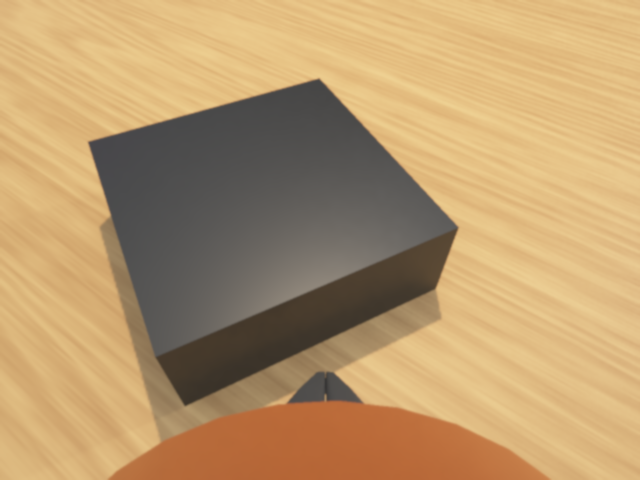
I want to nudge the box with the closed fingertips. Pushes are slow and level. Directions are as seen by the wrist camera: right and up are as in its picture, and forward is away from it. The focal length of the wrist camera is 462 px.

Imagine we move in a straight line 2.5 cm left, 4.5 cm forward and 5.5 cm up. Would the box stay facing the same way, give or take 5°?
Yes

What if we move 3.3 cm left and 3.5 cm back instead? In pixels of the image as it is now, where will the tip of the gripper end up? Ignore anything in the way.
(209, 414)

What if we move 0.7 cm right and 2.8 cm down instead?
(346, 454)
